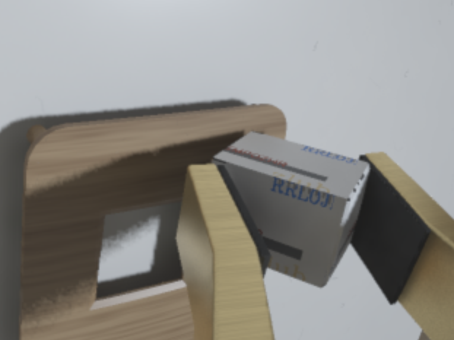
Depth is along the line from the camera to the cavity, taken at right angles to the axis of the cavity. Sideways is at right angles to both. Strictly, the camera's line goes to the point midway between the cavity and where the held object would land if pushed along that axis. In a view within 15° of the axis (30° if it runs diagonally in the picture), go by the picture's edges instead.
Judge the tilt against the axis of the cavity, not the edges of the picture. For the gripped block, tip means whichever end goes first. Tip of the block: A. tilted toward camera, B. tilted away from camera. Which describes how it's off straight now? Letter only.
A

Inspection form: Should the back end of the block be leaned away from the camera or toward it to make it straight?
The back end should be leaned 19° toward the camera.

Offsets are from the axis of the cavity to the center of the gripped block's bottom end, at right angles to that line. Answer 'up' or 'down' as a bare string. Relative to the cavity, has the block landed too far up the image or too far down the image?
up

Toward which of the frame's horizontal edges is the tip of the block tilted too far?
Toward the bottom edge

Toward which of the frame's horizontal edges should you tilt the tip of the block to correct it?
Toward the top edge
